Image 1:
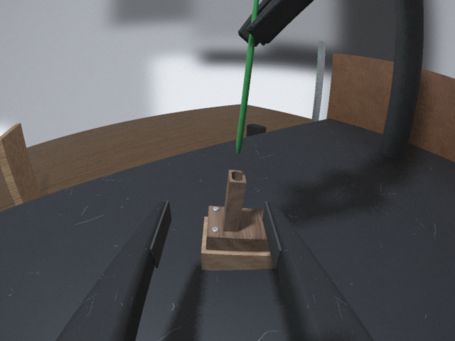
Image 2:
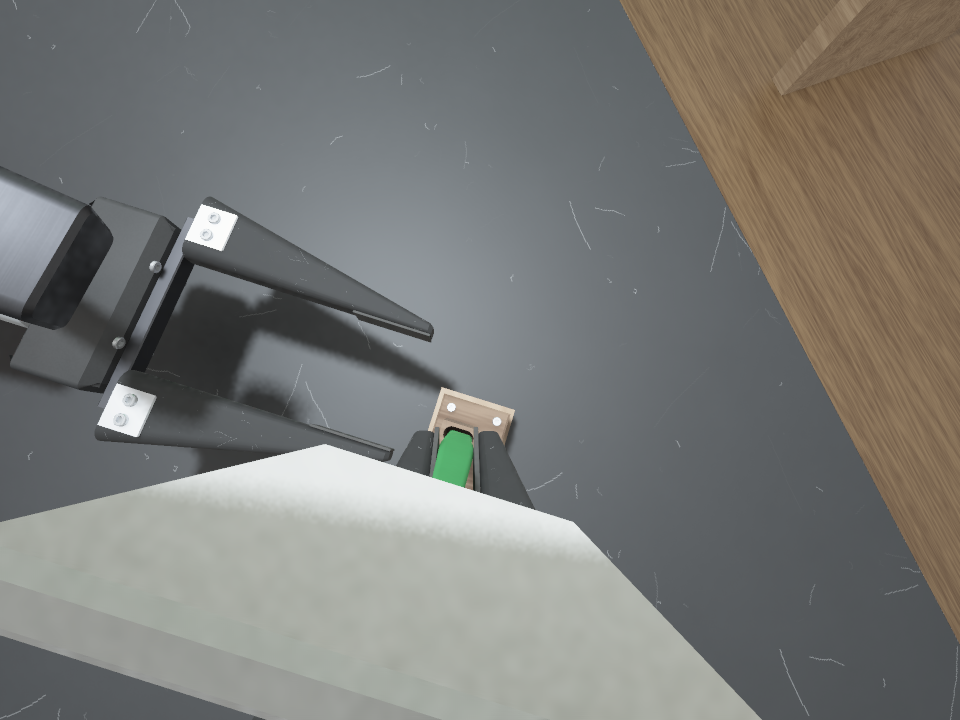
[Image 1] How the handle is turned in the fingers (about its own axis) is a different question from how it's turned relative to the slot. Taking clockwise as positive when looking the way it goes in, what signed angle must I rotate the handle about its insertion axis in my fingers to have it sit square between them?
-17°
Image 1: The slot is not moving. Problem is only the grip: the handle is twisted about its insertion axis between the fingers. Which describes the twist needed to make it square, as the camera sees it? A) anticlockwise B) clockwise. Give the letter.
A
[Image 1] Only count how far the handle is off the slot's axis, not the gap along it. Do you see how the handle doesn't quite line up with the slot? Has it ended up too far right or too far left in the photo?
It's ended up too far left.
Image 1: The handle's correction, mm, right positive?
1 mm
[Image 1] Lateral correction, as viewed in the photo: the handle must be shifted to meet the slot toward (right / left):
Right
